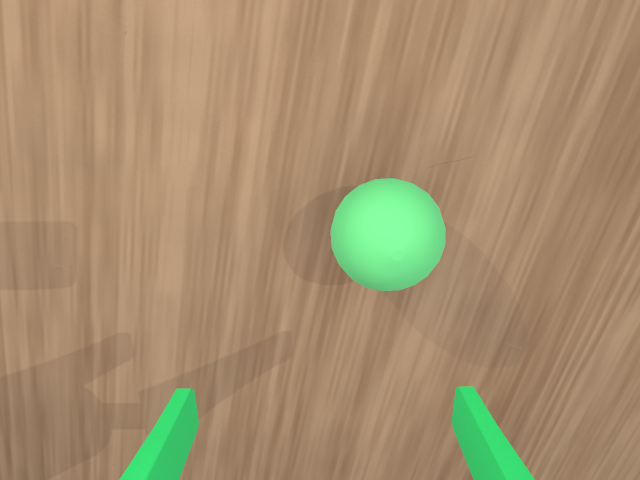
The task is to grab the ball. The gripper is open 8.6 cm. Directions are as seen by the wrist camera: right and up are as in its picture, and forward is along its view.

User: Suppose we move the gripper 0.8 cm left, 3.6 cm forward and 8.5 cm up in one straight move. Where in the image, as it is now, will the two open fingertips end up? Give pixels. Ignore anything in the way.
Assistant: (205, 172) and (405, 169)

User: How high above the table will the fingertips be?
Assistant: 2.9 cm

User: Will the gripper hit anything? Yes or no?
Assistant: Yes

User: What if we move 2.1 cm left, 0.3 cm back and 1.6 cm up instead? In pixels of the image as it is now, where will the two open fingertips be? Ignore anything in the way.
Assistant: (129, 362) and (392, 360)
